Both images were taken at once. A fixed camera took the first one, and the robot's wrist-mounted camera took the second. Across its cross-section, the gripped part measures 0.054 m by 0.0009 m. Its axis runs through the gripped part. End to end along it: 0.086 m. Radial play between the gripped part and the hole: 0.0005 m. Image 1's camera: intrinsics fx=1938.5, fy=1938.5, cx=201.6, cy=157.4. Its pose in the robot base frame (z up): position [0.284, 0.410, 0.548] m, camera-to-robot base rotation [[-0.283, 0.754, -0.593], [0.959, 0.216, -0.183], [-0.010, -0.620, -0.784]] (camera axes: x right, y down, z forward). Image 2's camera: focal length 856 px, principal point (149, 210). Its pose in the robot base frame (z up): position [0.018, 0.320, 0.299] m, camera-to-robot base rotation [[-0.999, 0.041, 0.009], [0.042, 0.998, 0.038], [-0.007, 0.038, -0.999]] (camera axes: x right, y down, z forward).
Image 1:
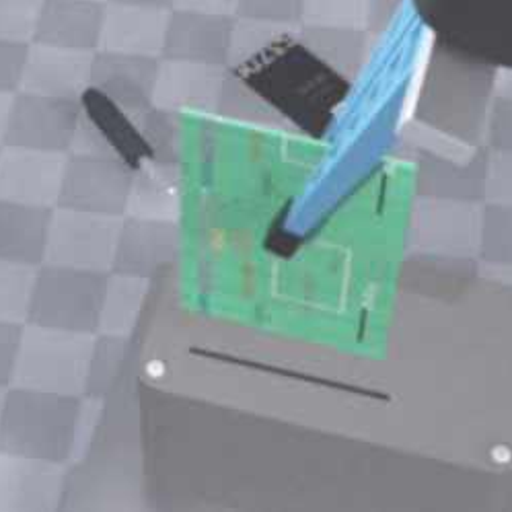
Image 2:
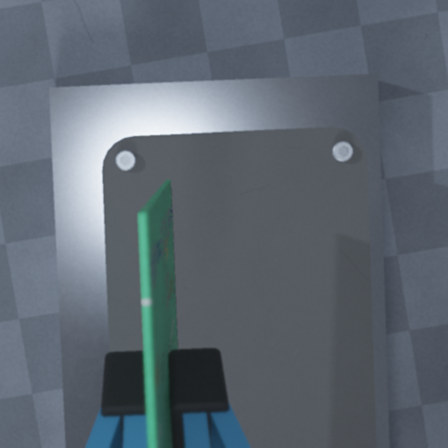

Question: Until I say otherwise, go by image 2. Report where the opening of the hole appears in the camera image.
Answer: (172, 311)
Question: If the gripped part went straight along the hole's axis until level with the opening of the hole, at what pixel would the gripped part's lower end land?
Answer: (172, 300)
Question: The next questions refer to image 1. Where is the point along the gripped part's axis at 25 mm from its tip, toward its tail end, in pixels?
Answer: (285, 281)
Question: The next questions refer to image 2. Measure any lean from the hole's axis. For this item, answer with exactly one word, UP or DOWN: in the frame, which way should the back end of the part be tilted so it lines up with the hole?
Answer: UP
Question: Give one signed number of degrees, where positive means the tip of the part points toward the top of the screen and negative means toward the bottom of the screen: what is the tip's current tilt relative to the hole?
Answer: 2
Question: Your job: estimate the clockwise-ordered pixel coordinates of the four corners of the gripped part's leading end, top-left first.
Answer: (166, 186), (171, 186), (181, 438), (176, 438)
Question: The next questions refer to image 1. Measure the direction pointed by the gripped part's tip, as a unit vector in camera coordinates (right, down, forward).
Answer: [-0.01, 0.58, 0.82]
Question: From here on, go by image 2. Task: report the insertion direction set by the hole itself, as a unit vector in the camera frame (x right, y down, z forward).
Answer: [0.01, -0.04, 1.00]
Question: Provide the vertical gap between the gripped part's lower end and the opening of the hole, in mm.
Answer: 19
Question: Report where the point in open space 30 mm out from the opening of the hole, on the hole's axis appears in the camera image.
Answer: (175, 336)
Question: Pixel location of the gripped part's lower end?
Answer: (174, 313)
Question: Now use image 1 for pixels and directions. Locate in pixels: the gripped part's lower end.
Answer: (280, 331)
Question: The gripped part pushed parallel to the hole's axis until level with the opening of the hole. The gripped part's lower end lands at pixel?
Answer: (279, 370)
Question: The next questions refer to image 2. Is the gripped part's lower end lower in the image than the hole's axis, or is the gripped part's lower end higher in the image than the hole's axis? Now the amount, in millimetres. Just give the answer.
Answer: 2 mm higher
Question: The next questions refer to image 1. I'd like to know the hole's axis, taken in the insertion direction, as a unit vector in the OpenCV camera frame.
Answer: [0.01, 0.62, 0.78]
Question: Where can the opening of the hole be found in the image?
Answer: (288, 373)
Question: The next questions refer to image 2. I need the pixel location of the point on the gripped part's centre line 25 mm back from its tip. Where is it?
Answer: (170, 341)
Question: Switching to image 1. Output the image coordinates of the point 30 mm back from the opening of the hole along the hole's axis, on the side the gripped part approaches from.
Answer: (291, 310)
